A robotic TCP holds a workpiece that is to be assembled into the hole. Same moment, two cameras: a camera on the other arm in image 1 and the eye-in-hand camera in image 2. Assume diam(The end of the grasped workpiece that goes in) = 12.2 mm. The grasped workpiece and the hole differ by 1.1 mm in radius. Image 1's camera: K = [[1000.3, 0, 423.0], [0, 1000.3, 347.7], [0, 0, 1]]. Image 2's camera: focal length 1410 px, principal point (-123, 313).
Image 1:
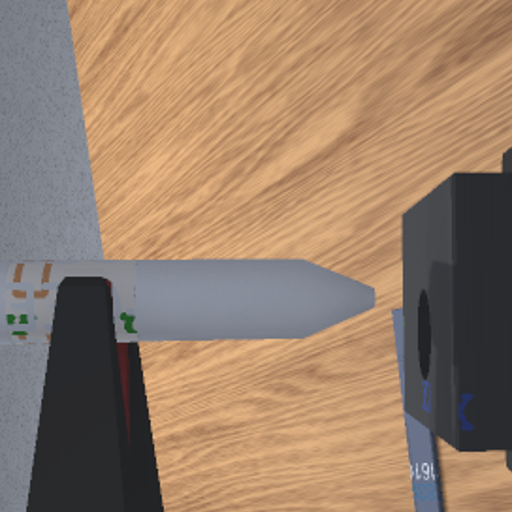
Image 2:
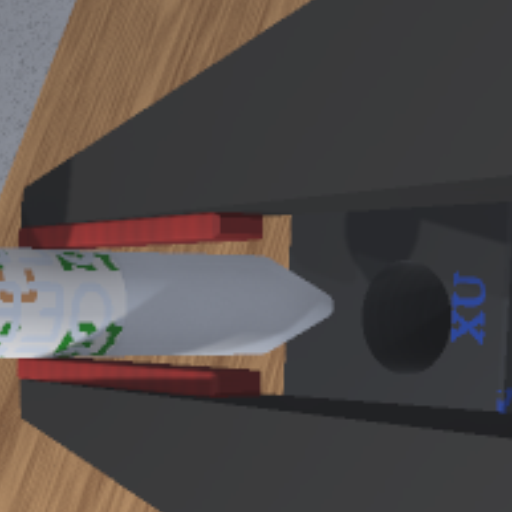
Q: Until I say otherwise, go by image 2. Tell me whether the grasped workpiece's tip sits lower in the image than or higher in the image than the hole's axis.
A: Higher
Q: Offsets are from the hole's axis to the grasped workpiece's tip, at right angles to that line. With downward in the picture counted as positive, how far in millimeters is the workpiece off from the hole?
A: -1.5 mm
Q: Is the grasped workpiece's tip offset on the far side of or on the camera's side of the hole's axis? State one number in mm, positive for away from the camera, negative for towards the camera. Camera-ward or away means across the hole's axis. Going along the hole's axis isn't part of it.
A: 5.8
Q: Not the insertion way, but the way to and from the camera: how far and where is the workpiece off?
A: 5.8 mm too far from the camera
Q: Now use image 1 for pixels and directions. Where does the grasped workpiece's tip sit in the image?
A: (374, 297)
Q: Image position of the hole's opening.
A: (423, 334)
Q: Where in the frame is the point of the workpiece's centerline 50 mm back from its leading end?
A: (35, 301)
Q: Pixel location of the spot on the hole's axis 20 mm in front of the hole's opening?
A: (295, 337)
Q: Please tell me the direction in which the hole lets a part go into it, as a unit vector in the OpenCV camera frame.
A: [0.99, -0.02, 0.14]
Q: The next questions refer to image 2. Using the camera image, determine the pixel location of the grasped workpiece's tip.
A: (324, 305)
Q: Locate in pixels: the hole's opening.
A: (405, 317)
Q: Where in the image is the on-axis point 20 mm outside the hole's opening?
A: (282, 317)
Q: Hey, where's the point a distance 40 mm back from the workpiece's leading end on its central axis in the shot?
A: (58, 303)
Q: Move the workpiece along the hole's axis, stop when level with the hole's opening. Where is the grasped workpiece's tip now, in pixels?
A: (370, 305)
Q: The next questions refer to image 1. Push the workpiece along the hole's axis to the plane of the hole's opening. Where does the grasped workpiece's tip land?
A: (424, 297)
